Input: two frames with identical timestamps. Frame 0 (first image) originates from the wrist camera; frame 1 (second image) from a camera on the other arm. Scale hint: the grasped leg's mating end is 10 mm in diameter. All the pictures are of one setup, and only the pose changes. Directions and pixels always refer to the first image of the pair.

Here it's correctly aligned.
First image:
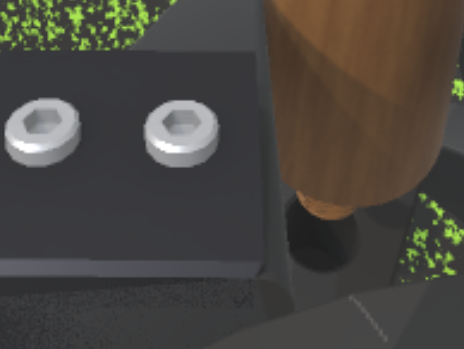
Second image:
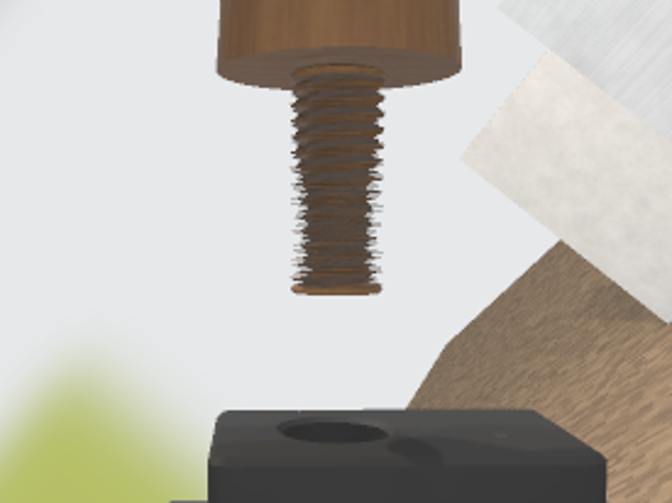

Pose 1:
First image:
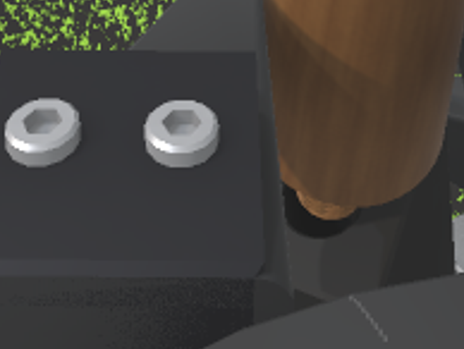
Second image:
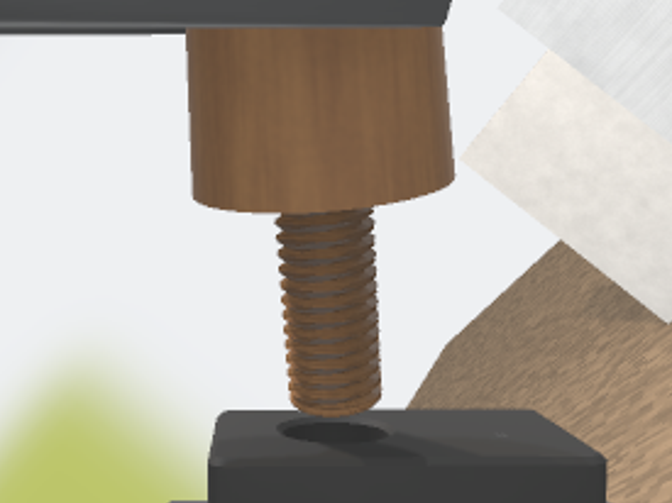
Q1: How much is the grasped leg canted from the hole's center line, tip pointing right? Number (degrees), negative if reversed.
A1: -9.1
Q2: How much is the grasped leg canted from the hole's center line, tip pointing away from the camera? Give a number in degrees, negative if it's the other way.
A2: 11.2
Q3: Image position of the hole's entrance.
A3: [319, 196]
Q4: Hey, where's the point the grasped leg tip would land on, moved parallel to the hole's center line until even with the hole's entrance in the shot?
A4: [331, 201]

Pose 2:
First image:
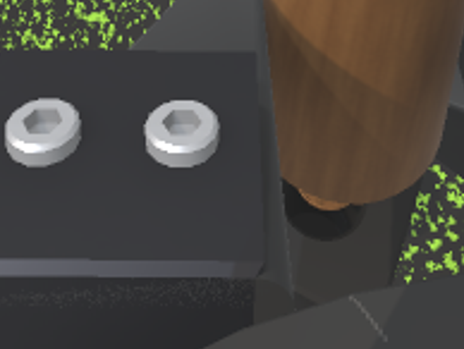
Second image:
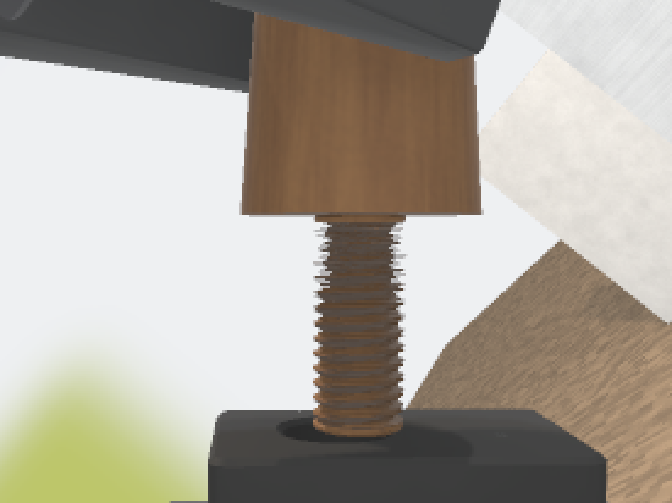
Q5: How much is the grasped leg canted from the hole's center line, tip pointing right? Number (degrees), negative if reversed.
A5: 0.0
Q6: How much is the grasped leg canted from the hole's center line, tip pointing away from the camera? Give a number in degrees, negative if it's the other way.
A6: 0.0
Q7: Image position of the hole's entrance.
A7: [322, 192]
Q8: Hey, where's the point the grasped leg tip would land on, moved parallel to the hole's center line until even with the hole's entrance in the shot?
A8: [327, 176]

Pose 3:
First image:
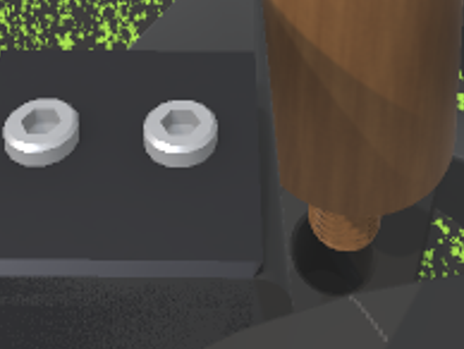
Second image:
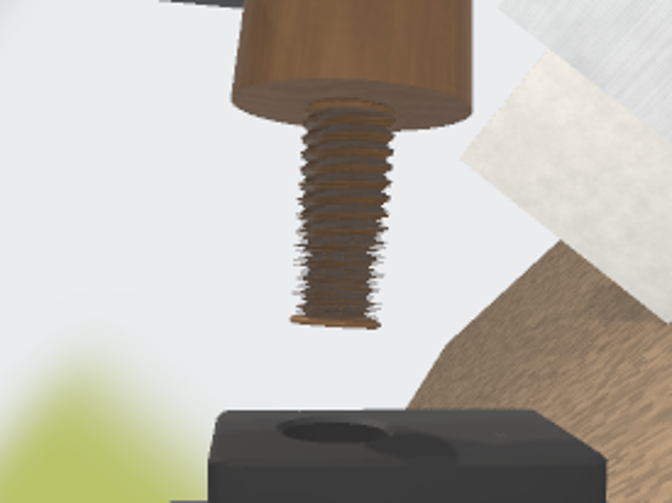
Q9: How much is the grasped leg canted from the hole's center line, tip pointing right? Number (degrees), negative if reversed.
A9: 3.2
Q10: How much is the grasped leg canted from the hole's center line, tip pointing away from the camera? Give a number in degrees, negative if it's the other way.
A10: -4.4
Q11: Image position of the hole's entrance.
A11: [333, 248]
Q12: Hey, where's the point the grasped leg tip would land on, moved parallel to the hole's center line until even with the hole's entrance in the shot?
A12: [337, 251]

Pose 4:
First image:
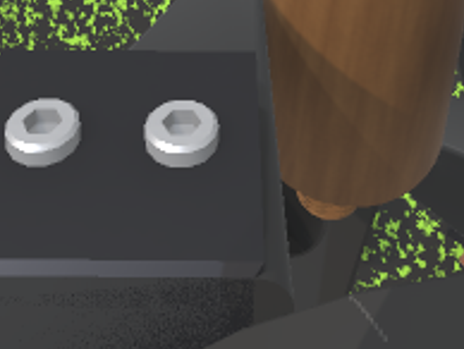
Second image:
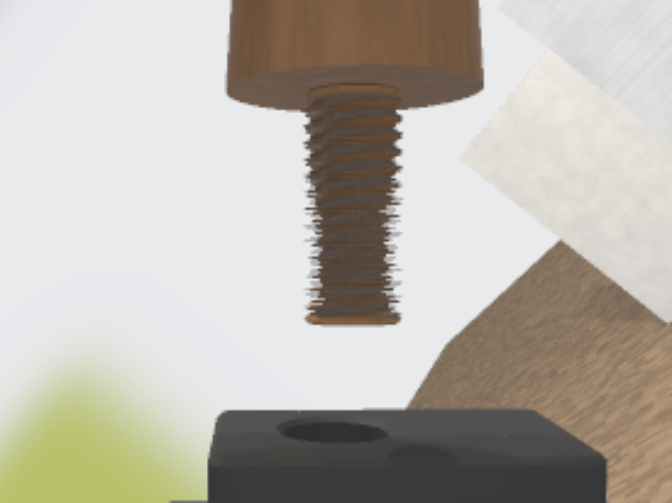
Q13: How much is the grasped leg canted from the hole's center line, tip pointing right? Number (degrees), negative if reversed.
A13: 1.6
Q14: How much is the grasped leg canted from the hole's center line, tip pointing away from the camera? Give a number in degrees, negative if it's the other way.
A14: 0.0
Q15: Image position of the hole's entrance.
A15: [286, 212]
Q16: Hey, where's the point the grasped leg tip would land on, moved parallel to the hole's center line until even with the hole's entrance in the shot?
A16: [319, 220]

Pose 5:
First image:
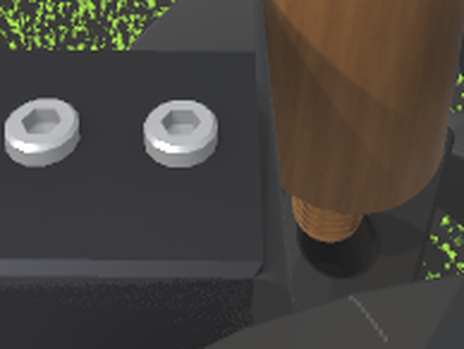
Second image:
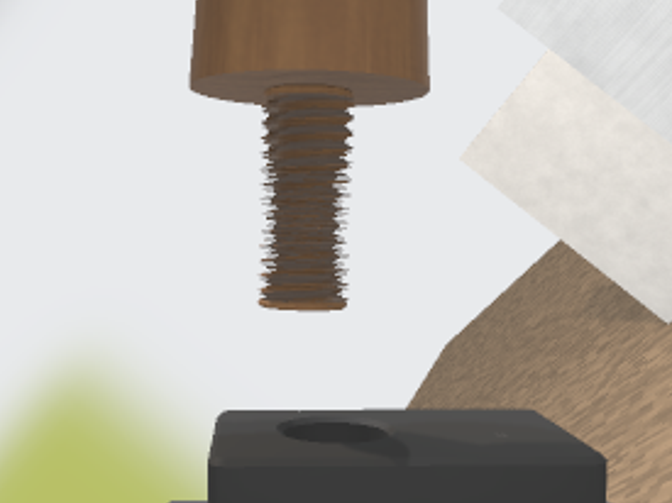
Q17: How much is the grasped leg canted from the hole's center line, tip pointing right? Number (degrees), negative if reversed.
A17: -0.6
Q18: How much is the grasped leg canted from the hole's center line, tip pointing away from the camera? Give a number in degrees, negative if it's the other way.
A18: -1.3
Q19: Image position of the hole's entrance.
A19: [338, 234]
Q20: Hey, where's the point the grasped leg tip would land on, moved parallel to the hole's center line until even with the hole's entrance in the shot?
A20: [320, 251]
